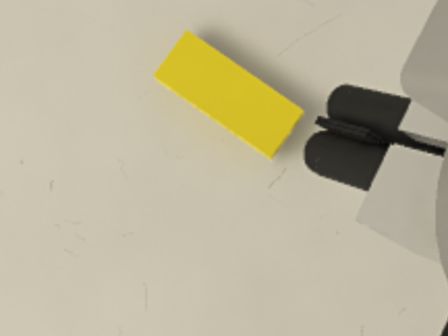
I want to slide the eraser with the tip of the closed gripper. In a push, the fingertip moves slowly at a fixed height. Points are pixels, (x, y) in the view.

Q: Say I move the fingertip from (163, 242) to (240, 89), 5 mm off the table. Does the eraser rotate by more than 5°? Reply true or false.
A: true
